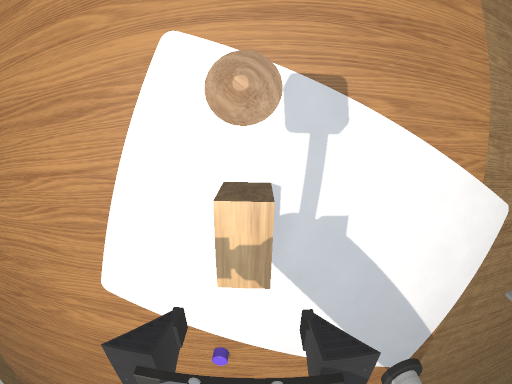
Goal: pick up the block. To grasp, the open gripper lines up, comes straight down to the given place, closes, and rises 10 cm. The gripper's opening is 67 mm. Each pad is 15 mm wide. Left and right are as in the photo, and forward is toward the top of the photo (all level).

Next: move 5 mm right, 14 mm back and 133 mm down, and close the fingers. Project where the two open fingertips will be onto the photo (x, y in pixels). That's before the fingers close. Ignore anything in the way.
[222, 240] and [286, 240]

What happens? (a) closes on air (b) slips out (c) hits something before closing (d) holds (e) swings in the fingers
c

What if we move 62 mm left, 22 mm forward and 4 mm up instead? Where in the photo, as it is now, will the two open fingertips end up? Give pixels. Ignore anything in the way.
[85, 280] and [187, 292]

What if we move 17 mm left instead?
[159, 315] and [271, 320]

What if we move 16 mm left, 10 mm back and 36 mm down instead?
[178, 293] and [269, 296]

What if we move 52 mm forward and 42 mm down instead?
[192, 211] and [297, 211]
